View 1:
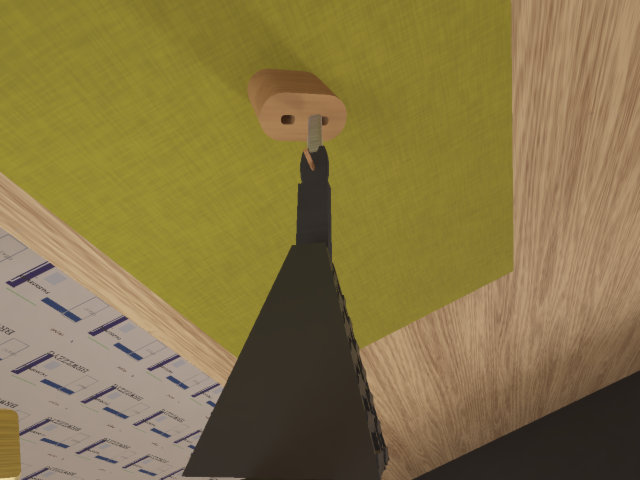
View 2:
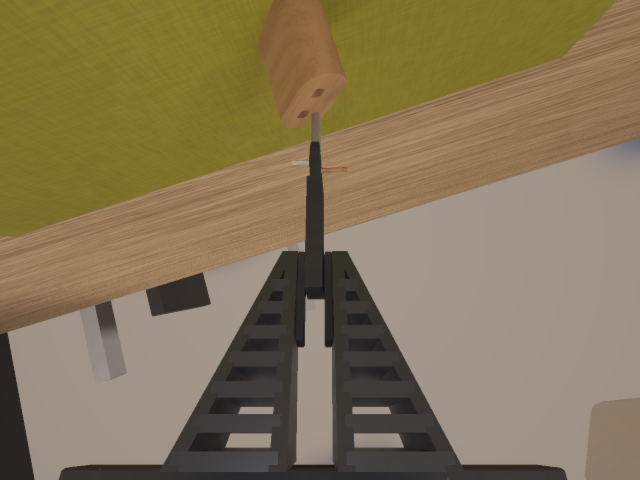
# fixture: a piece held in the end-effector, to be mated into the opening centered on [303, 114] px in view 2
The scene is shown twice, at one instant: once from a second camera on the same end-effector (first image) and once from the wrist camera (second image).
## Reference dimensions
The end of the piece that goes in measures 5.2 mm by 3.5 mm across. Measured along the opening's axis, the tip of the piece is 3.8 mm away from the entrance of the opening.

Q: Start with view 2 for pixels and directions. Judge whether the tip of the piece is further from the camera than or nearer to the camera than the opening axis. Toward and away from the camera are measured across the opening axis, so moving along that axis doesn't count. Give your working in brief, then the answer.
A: View 2: tip at (316, 117), opening at (303, 114)
View 1: tip at (315, 117), opening at (321, 120)
Let g be the gap along the axis, d the offset away from view 2's camera, and s the offset to the right in view 2
s ≈ 4.3 mm
In view 2 it looks 2.4 mm out along the axis: 0.9 g + 0.44 d - 0.01 s = 2.4
In view 1 it looks -1.2 mm across the axis (right is positive): 0.98 d + 0.22 s = -1.2
Solving: g = 3.8 mm, d = -2.2 mm
Answer: Nearer
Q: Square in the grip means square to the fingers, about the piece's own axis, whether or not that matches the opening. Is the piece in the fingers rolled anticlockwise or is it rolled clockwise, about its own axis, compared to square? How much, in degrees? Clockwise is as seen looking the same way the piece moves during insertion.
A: 4° anticlockwise
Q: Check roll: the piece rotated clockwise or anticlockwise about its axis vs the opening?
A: Anticlockwise
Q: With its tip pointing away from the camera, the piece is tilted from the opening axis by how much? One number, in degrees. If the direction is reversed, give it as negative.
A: 24
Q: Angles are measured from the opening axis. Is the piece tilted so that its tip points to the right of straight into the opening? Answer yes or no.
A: yes
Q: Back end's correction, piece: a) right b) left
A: a
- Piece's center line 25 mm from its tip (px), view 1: (314, 169)
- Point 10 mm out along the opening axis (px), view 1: (329, 130)
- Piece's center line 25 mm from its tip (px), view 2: (315, 168)
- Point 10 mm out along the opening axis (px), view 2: (310, 137)
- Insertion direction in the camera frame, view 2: [-0.29, -0.95, 0.12]
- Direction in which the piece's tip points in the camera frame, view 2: [0.00, -0.88, 0.48]
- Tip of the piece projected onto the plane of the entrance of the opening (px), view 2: (313, 108)
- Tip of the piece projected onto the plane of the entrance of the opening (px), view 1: (312, 114)
